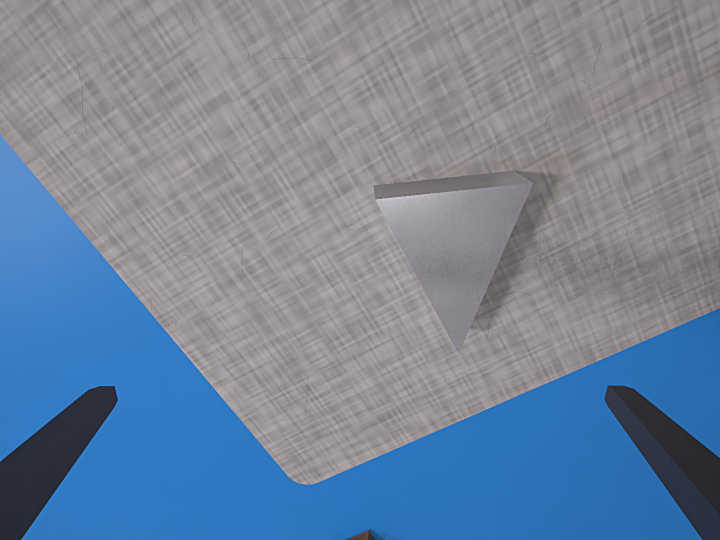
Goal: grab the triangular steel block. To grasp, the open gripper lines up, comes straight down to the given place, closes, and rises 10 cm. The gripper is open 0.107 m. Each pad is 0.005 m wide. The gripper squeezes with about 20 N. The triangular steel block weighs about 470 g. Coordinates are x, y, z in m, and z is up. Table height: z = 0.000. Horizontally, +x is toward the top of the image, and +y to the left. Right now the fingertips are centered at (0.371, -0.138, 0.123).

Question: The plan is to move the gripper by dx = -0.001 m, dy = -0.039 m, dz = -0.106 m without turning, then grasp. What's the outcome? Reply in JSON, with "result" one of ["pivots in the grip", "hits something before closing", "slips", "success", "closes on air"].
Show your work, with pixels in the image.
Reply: Open fingertips: (328, 238) and (577, 238)
Their height above the table: 0.017 m
Way in: clear.
The fingers overlap it by 0.009 m from their tips.
Width at the pads: 0.045 m
Once gripped, the pads press on it about 20° from head-on.
Weight: about 470 g
Center of mass: (449, 240), 0.003 m horizontally from the middle of where it's gripped
The pads can hold that.
Answer: {"result": "success"}

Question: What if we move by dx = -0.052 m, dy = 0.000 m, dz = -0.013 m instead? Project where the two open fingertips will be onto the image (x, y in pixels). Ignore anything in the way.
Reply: (175, 512) and (546, 512)

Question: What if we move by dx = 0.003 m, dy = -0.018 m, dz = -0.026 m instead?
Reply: (227, 321) and (626, 321)

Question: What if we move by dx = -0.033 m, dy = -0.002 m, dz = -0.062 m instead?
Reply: (220, 360) and (509, 359)

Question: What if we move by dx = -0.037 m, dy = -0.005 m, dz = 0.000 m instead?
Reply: (165, 514) and (594, 514)

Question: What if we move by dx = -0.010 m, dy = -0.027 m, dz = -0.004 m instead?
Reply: (250, 416) and (704, 416)
